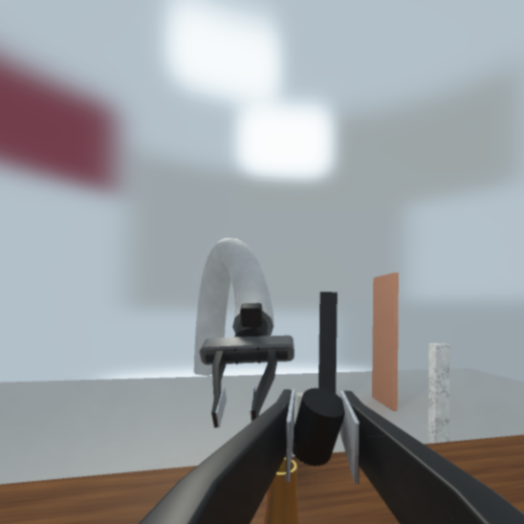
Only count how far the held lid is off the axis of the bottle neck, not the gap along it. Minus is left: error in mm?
14.7 mm
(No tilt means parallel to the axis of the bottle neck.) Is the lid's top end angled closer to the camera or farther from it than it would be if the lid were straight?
It's angled closer to the camera.
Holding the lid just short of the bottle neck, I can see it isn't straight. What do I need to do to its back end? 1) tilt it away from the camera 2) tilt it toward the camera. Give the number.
1
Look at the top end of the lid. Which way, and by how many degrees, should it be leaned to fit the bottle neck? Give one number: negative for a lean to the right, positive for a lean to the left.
+12.3°
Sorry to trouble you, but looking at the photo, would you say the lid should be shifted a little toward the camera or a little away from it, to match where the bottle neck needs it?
away
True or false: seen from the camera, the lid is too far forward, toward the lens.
True
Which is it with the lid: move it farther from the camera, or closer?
Move it farther from the camera, 8.3 mm.
